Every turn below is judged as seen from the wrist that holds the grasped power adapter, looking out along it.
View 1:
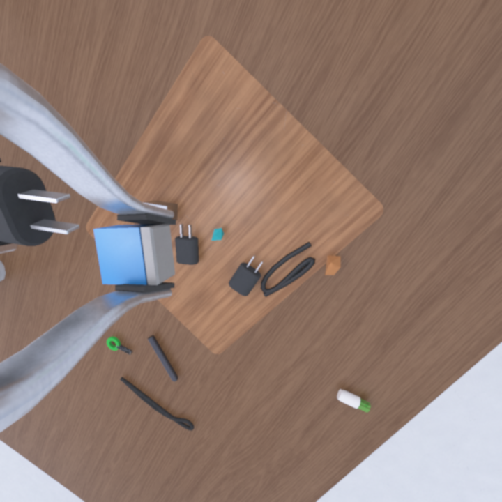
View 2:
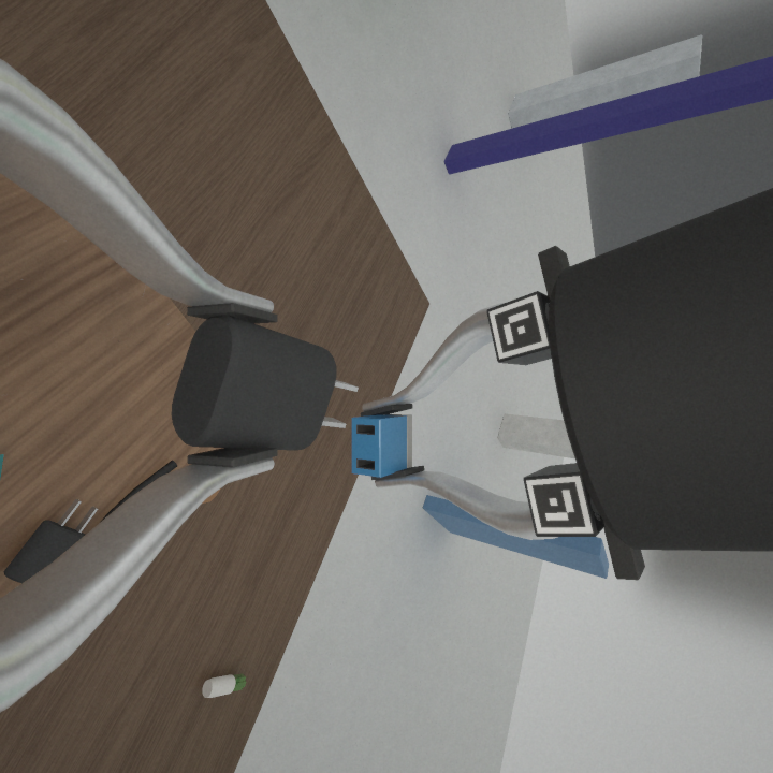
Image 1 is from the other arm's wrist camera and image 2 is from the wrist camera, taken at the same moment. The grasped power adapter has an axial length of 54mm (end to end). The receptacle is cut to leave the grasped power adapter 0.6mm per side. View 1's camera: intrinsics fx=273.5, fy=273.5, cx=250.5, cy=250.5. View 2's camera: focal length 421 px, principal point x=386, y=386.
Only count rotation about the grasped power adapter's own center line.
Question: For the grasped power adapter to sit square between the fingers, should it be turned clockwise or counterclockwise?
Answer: Counterclockwise
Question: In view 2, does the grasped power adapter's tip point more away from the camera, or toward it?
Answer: Away
